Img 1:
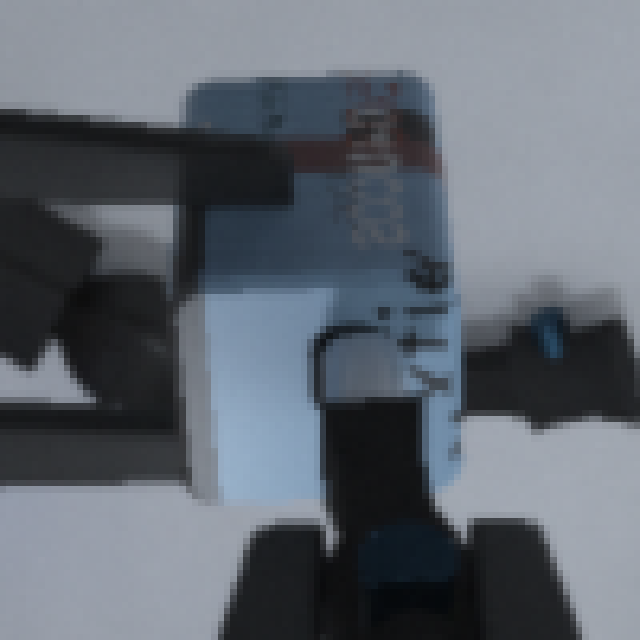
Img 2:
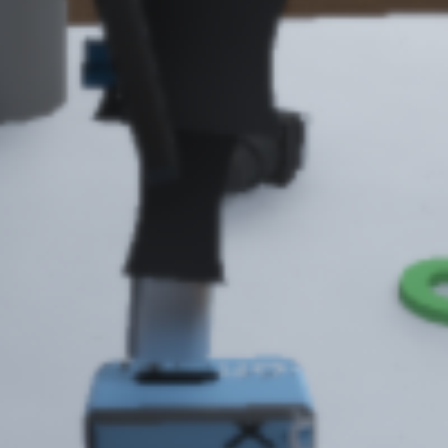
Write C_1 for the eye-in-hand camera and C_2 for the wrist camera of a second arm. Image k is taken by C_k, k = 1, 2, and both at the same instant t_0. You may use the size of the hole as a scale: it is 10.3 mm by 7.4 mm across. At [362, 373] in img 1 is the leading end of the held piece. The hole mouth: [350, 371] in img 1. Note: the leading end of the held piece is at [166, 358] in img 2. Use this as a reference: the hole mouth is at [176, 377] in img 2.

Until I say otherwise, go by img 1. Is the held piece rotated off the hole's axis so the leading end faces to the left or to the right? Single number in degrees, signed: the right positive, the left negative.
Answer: -4
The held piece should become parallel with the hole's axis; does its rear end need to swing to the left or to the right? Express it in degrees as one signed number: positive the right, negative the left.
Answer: -4
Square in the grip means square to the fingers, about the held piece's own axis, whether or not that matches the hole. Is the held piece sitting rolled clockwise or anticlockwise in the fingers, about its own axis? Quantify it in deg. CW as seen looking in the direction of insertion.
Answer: 0 degrees
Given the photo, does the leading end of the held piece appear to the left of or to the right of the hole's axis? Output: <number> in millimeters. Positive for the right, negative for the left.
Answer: 1
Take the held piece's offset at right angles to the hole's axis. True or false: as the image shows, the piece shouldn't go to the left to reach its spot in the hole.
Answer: False
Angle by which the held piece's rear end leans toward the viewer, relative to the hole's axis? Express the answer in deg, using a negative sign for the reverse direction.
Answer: -6
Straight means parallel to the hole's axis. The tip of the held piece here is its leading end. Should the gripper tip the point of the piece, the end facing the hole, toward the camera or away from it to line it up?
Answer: Away from it
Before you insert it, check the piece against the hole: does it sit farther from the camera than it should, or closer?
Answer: Closer
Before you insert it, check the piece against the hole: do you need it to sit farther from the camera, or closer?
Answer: Farther
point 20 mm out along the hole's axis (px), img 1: [357, 512]
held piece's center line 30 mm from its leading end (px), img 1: [401, 628]
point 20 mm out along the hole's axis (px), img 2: [172, 208]
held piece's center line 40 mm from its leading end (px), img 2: [197, 19]
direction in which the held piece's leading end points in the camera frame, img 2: [-0.09, 0.99, 0.05]
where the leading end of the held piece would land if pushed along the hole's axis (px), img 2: [166, 375]
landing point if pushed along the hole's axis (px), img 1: [361, 360]
